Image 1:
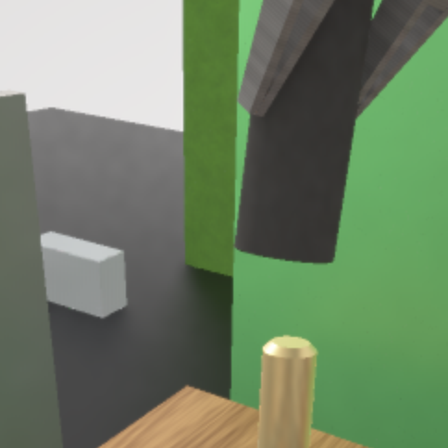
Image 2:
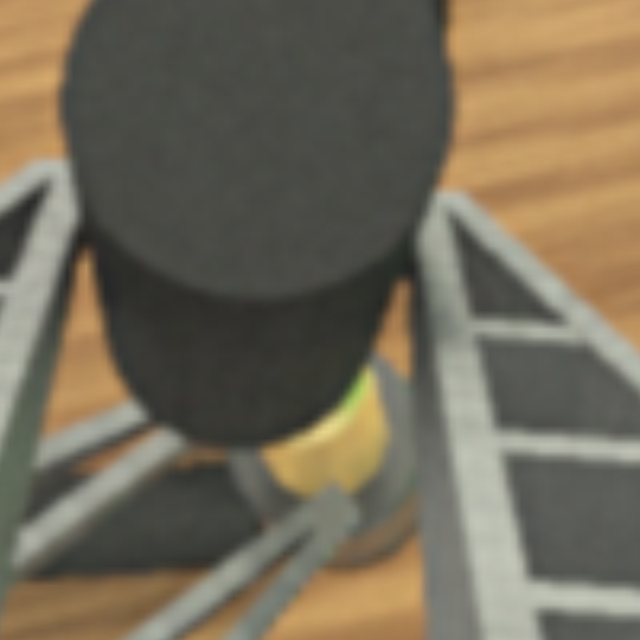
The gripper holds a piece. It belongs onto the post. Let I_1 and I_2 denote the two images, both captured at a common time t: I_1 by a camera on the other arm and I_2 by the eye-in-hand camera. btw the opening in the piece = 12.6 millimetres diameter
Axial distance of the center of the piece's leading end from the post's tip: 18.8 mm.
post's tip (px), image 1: (290, 342)
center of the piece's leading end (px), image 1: (284, 254)
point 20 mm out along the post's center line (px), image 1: (296, 248)
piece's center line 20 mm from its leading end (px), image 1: (298, 152)
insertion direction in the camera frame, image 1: [-0.07, 0.93, 0.35]
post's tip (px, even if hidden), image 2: (294, 368)
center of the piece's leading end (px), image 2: (240, 312)
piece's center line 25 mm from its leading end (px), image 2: (246, 246)
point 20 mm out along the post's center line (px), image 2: (274, 324)
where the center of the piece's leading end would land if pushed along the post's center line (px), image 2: (261, 355)
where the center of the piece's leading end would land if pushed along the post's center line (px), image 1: (278, 343)
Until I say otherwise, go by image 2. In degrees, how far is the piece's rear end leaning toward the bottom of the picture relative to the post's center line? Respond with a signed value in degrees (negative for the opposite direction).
1
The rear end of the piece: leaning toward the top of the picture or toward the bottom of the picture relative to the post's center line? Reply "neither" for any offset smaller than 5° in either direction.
neither
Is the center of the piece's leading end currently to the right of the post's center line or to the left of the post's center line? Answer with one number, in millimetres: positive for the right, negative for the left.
-3
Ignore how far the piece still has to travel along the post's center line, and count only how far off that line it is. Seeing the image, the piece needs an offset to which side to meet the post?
The right
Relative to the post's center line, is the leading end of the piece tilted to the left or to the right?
left
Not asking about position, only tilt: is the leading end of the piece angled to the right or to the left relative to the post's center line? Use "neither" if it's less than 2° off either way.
left
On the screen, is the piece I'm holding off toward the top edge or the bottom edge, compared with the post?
top
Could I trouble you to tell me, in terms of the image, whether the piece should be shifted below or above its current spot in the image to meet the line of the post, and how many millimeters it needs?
Below, 1 mm
